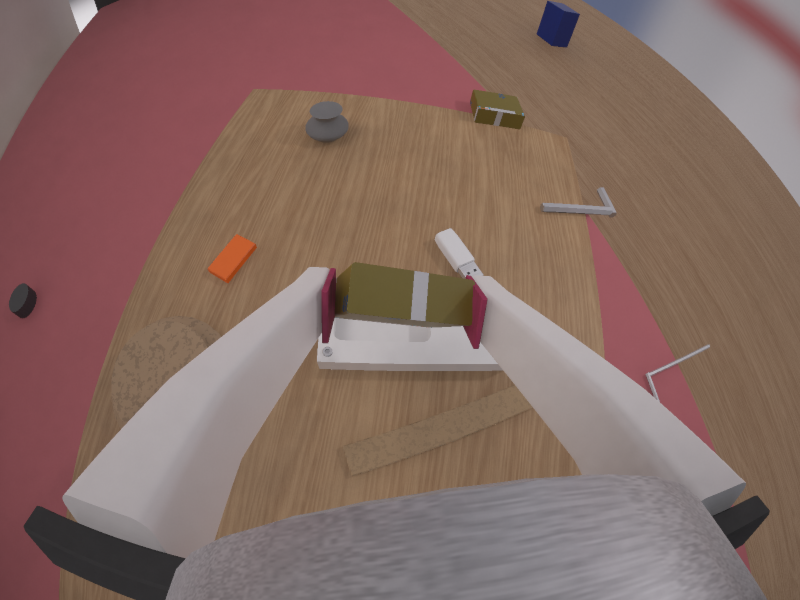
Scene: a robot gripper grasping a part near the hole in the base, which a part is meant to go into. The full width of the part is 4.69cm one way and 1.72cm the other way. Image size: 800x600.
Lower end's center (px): [386, 303]
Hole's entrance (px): [382, 320]
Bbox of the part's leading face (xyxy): [331, 276, 436, 328]
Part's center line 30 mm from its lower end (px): [410, 296]
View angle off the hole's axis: 24°
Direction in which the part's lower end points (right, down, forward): [-0.32, 0.09, 0.94]
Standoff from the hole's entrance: 45.4 mm
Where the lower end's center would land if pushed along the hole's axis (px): [381, 340]
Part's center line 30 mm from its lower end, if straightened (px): [391, 266]
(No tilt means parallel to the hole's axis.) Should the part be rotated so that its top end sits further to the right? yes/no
no
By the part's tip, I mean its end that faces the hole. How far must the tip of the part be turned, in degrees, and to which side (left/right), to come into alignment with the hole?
16 degrees, right
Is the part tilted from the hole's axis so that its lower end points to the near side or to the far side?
Far side
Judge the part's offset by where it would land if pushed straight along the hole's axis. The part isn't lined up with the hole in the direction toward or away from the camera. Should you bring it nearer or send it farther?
Farther
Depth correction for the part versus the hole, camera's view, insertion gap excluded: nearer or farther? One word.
farther
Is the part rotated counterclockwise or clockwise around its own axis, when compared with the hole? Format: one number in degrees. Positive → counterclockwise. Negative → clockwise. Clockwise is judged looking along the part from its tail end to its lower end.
-1
